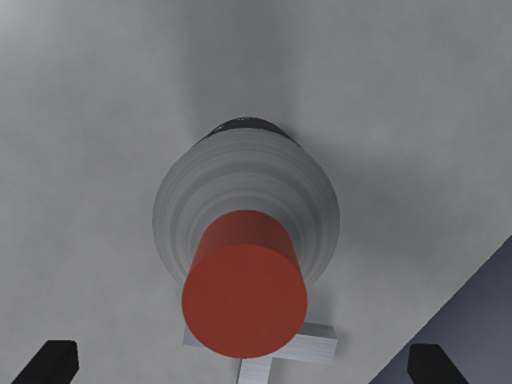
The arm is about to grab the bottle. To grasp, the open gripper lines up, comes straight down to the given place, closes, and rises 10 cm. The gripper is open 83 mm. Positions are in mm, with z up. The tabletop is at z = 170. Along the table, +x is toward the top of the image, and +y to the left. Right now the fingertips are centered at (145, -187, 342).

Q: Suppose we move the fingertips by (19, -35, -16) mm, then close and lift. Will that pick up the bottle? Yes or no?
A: No
